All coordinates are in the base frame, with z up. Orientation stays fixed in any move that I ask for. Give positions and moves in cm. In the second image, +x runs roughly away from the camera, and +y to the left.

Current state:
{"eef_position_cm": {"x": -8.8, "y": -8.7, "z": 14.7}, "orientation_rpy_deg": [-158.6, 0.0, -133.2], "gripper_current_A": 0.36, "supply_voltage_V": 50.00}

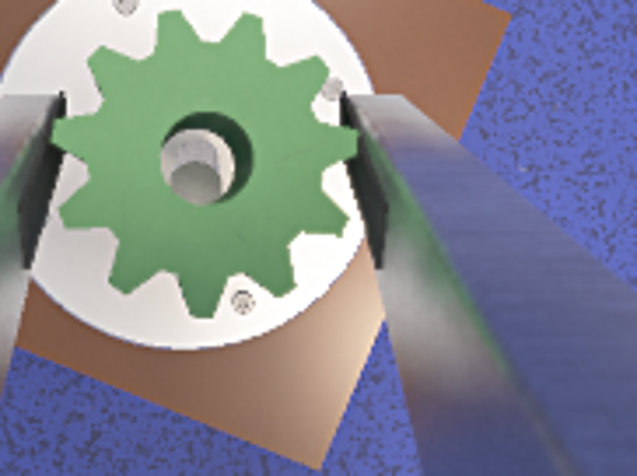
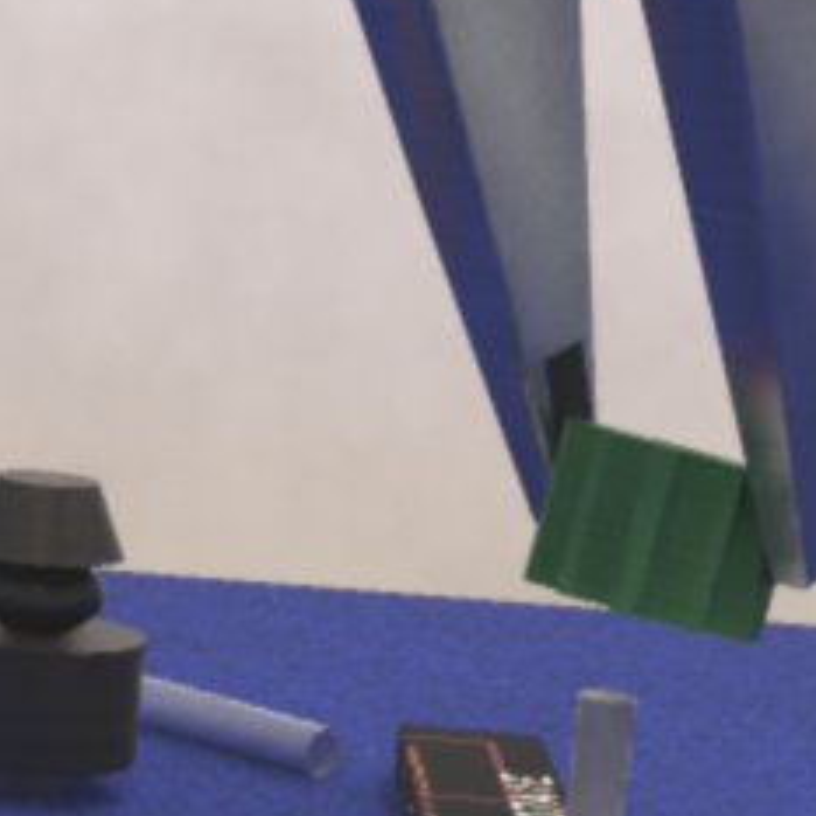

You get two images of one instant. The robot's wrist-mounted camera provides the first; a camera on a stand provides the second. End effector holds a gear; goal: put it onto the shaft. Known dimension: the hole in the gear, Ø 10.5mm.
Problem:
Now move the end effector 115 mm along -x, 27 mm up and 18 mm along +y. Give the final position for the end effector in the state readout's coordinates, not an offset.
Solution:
{"x": -20.3, "y": -6.9, "z": 17.4}
